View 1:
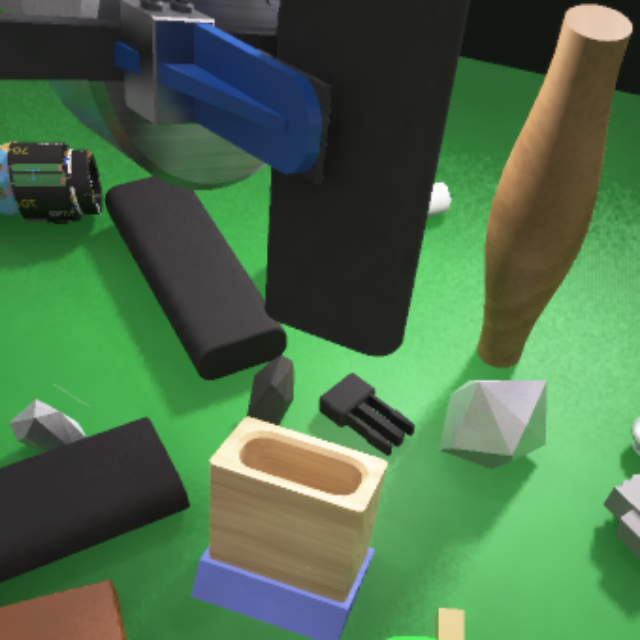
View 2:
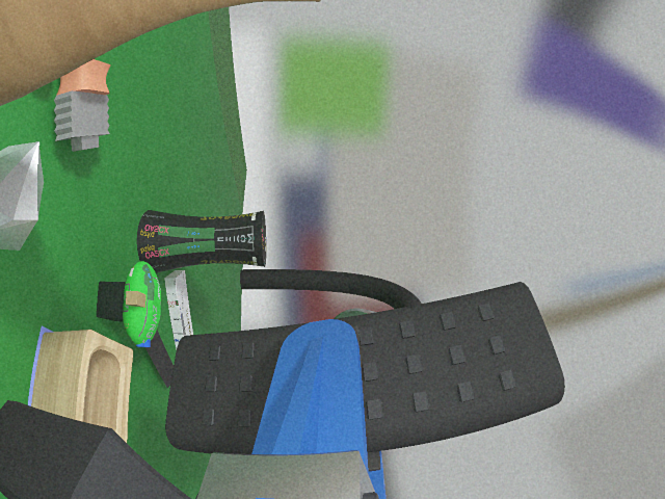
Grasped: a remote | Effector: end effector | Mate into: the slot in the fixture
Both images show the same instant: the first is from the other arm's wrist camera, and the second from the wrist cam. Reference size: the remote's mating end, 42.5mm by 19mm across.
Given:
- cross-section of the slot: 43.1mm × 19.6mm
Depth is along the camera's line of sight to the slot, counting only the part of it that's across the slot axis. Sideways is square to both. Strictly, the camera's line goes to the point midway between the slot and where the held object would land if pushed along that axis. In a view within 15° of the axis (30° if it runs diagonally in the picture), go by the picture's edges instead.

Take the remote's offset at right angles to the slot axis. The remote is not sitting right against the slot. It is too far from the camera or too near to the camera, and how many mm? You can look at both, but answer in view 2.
Too near to the camera, by 3 mm.

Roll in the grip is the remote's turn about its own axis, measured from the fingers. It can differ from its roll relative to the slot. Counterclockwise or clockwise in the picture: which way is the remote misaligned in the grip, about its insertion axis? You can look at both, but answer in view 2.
counterclockwise

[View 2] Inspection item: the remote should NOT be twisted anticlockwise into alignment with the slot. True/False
False

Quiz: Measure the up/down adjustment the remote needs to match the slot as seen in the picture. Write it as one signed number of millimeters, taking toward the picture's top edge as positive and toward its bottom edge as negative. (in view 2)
-4 mm

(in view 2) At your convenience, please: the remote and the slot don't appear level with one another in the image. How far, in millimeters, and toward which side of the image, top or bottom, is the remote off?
Toward the top, 4 mm

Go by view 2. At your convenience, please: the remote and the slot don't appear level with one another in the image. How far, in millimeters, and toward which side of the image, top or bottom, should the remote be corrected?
Toward the bottom, 4 mm
